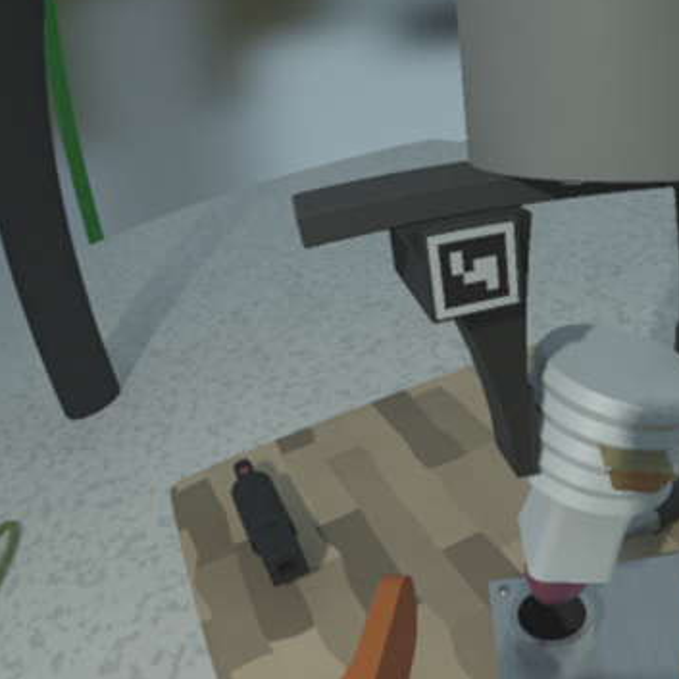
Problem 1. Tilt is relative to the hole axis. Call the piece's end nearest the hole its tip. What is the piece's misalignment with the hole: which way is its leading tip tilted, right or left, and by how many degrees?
Left, 15 degrees
